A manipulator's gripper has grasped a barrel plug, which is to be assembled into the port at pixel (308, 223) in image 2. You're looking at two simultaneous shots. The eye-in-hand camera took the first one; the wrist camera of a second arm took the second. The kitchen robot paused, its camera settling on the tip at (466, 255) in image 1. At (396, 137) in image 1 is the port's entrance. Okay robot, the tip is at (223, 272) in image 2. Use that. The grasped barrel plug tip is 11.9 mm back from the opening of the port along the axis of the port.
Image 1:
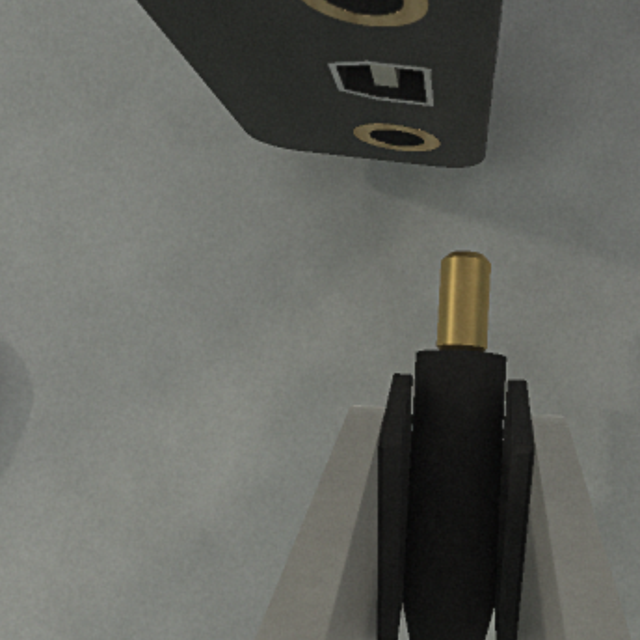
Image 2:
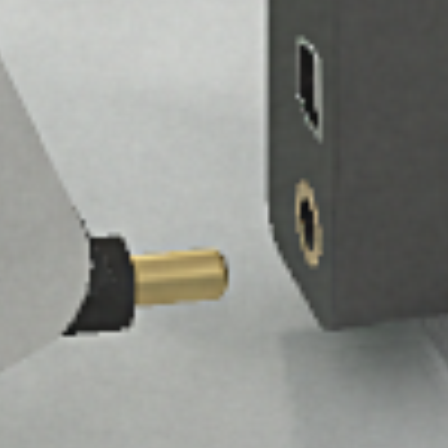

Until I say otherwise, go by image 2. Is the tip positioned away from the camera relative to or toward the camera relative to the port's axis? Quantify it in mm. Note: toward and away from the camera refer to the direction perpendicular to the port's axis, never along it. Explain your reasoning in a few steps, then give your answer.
Image 2: tip at (223, 272), port at (308, 223)
Image 1: tip at (466, 255), port at (396, 137)
Let g be the gap along the axis, d the offset away from image 2's camera, and s the offset downward in image 2
s ≈ 4.1 mm
In image 2 it looks 9.6 mm out along the axis: 0.97 g + 0.24 d = 9.6
In image 1 it looks 8.8 mm across the axis (right is positive): -0.82 d + 0.58 s = 8.8
Solving: g = 11.8 mm, d = -7.8 mm
=> toward, 7.8 mm
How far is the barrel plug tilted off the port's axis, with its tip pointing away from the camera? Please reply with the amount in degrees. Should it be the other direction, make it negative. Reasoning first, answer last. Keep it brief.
If it were straight, the barrel plug would be seen about 78° from end-on
It's seen about 73° from end-on
Its rear end leans 78 - 73 = 5° toward the camera, so its tip points away from the camera
=> 5
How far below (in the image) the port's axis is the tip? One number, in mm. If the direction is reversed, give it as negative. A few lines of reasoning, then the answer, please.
Tip at (223, 272), port at (308, 223)
Gap along the axis ≈ 11.9 mm
Pushed straight in, it lands at (330, 258)
Its miss has a component of 37.9 px down in the image
Scale that way ≈ 9.21 px/mm
Offset = 37.9 / 9.21 = 4.1 mm
=> 4.1
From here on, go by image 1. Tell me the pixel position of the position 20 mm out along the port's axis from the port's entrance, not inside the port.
(377, 320)
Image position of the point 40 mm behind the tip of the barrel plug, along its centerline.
(447, 625)
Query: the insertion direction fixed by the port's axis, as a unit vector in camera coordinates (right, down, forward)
[0.11, -0.99, -0.02]
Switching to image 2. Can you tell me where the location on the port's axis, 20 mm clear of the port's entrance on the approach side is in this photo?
(129, 246)
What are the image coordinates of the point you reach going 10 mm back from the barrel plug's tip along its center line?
(131, 281)
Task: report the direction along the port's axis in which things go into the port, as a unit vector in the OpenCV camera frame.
[0.95, -0.12, 0.28]
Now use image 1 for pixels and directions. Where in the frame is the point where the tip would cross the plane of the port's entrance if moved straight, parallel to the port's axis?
(477, 146)
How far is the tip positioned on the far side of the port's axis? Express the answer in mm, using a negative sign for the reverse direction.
-0.8
